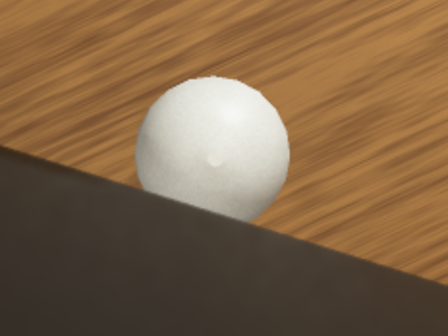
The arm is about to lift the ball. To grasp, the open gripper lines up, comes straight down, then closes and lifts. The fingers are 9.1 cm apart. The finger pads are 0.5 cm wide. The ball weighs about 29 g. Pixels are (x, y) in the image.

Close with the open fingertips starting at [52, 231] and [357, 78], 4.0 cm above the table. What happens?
It slips out of the fingers as they lift.
